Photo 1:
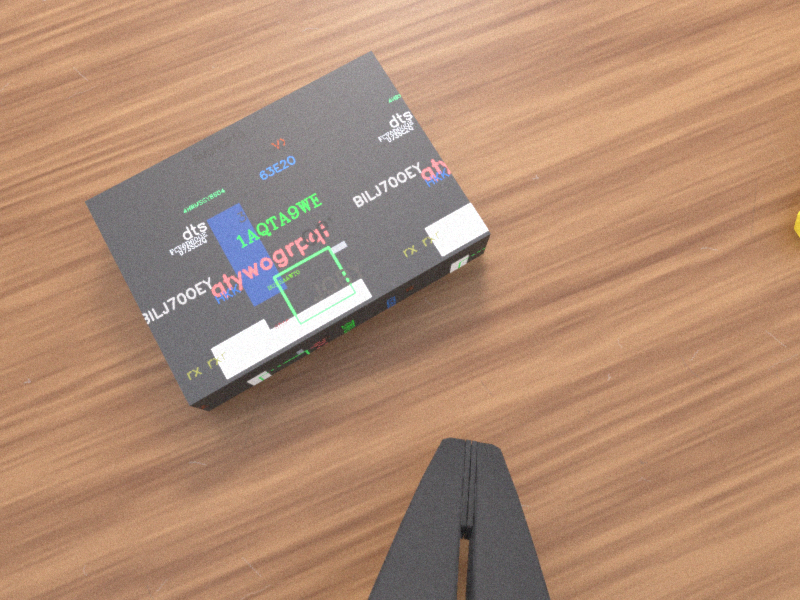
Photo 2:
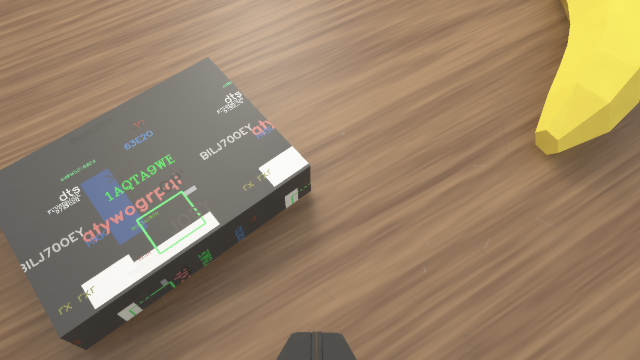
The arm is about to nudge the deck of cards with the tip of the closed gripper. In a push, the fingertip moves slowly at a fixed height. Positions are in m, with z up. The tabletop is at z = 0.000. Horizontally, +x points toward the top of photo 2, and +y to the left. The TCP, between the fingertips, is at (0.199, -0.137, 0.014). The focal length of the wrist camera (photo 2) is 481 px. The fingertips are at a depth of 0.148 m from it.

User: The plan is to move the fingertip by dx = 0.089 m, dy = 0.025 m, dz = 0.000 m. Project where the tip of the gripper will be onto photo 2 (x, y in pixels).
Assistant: (255, 106)

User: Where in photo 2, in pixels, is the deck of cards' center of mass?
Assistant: (153, 187)

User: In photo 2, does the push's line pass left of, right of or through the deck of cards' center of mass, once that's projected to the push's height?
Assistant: Right of it

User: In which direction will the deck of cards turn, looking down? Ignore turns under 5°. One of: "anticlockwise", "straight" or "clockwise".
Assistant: anticlockwise

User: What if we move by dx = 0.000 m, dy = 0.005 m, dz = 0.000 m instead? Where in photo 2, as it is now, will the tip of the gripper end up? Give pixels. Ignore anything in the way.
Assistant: (301, 337)
